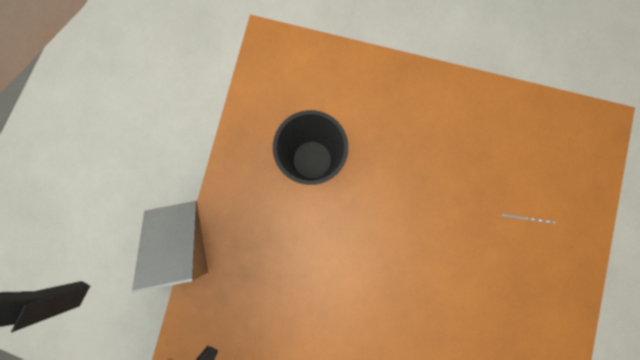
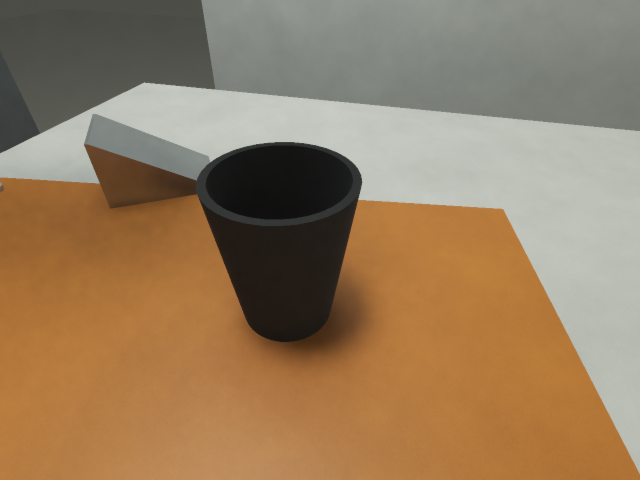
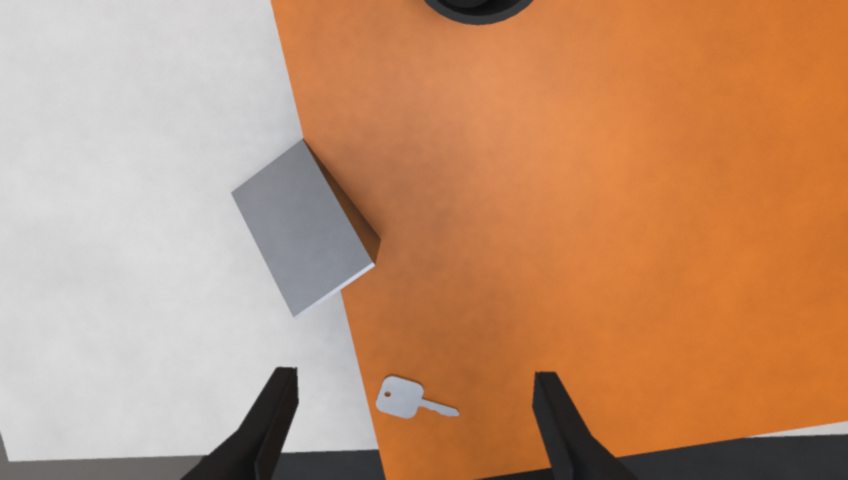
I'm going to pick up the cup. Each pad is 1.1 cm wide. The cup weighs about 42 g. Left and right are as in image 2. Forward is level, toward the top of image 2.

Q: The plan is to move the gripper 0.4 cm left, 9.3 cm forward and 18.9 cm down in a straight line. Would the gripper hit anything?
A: Yes
